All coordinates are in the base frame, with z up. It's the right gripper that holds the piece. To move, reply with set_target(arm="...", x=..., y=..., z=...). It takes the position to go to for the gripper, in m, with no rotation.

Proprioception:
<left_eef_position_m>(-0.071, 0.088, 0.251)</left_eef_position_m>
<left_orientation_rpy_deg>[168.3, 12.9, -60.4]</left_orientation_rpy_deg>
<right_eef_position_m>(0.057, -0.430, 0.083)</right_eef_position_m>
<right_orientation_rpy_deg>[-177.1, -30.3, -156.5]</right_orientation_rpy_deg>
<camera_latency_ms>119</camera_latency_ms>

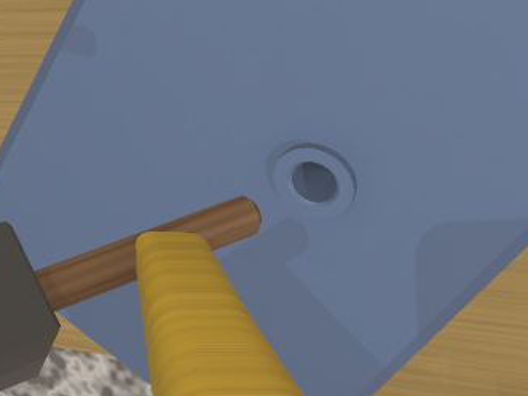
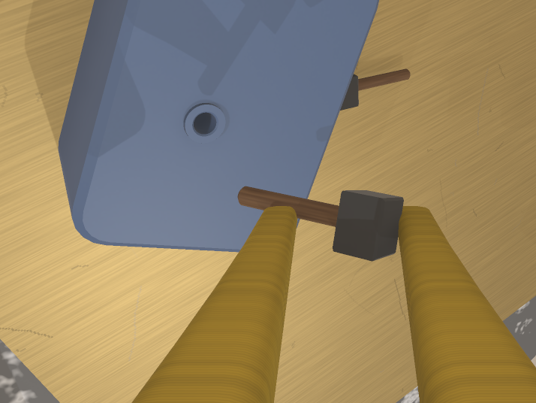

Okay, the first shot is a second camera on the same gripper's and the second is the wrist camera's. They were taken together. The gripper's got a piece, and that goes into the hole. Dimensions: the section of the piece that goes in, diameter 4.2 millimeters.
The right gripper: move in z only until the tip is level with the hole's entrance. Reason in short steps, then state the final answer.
Now at (0.057, -0.430, 0.083)
Move by (0.000, 0.000, -0.021)
x: 0.057 + 0.000 = 0.057
y: -0.430 + 0.000 = -0.430
z: 0.083 - 0.021 = 0.062
So: set_target(arm="right", x=0.057, y=-0.430, z=0.062)
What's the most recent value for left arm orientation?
[168.3, 12.9, -60.4]
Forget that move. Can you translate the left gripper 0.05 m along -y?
set_target(arm="left", x=-0.071, y=0.038, z=0.251)
